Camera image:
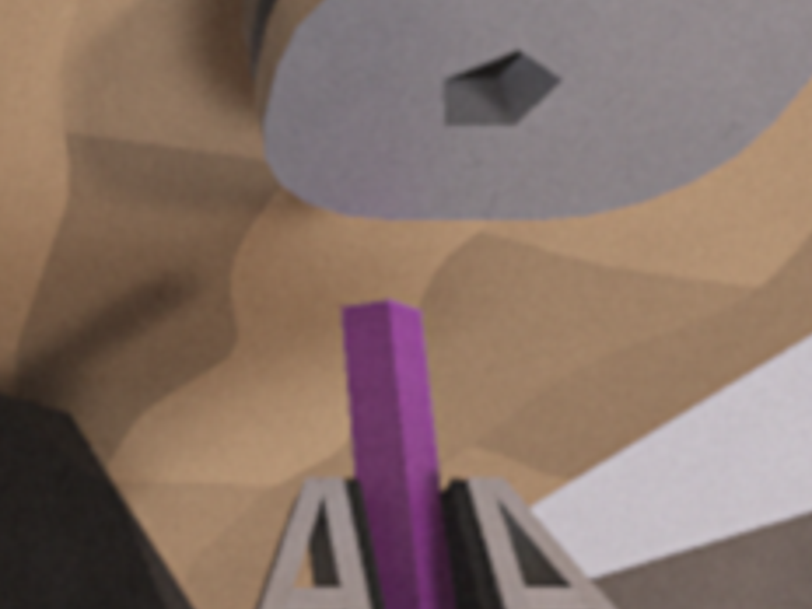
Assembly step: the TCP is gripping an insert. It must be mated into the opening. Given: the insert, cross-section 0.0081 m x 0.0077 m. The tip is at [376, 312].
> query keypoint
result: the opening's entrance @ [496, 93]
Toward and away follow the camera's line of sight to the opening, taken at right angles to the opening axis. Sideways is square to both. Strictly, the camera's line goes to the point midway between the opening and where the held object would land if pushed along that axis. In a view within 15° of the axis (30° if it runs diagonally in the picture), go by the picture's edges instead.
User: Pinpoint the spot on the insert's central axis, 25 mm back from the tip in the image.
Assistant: [402, 575]
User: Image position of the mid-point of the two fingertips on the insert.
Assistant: [393, 493]
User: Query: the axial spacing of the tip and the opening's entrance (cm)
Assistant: 0.19 cm
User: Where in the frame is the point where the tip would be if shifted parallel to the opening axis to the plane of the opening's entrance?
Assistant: [373, 296]
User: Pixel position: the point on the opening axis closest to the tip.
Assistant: [503, 111]
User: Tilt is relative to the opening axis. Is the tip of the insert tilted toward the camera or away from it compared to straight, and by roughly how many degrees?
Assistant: Toward the camera, 9.8°
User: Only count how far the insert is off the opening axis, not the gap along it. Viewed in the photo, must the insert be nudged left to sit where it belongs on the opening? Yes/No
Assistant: No
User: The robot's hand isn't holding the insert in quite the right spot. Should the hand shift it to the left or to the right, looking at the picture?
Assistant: It should shift it to the right.
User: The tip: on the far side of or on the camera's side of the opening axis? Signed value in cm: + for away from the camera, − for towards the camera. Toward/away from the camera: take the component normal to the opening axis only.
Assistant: +2.83
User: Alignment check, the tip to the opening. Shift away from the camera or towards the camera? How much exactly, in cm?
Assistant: Towards, 2.83 cm
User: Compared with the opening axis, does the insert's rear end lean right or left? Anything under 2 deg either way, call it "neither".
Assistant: Left
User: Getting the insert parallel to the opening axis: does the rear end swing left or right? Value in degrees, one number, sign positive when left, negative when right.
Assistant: -7.2
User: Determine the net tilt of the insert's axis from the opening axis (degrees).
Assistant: 12.2 deg
